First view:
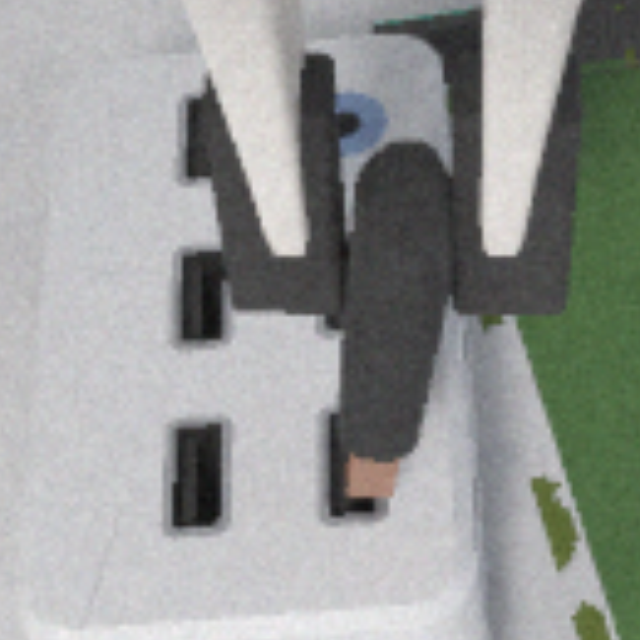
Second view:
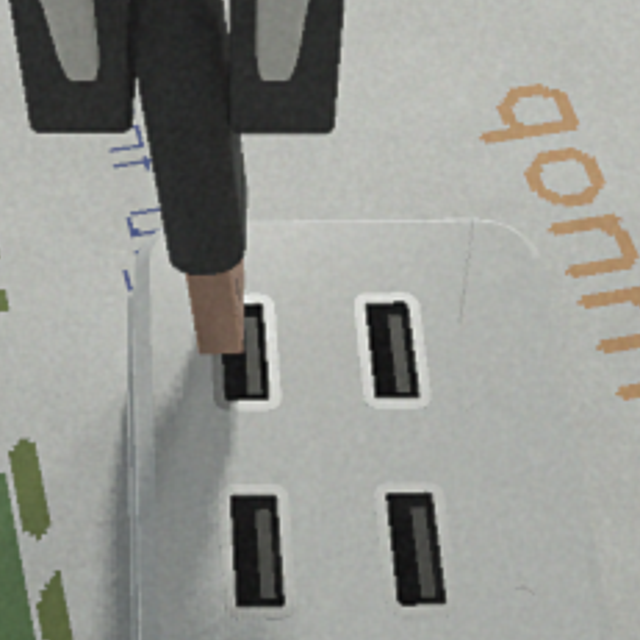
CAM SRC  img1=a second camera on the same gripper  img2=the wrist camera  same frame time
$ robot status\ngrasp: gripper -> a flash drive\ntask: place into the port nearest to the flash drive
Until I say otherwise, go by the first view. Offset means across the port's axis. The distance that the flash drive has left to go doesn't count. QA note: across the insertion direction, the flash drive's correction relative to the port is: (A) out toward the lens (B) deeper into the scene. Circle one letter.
B
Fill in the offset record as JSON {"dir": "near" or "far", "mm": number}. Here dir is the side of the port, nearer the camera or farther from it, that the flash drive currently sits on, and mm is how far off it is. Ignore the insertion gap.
{"dir": "near", "mm": 1.5}
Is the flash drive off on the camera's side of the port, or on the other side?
the camera's side
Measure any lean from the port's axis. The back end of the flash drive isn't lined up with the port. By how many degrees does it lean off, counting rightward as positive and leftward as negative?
+7°
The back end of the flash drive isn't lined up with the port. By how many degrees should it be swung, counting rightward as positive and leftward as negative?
-7°
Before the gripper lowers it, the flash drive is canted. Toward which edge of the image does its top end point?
Right
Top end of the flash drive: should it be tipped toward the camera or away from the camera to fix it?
away
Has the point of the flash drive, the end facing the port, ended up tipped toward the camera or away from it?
Away from it
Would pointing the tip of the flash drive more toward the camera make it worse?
No
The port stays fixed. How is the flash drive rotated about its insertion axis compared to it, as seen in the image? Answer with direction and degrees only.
clockwise 4 degrees
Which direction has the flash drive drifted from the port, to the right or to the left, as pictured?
It has drifted to the right.
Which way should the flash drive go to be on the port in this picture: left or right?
left
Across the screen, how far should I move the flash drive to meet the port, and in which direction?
2.4 mm to the left
